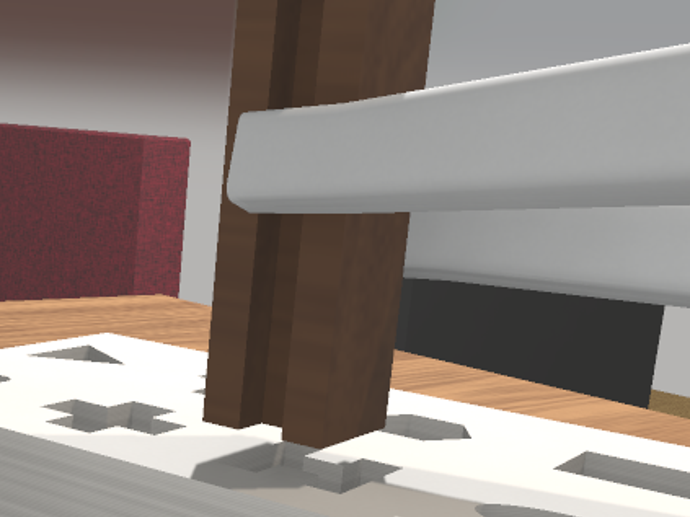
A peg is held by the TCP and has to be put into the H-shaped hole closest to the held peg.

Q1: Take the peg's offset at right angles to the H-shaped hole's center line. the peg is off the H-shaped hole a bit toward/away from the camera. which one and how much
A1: away, 1.9 mm
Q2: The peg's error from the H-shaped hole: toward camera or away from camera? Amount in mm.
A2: Away from camera, 1.9 mm.
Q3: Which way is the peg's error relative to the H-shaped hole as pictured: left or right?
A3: Left
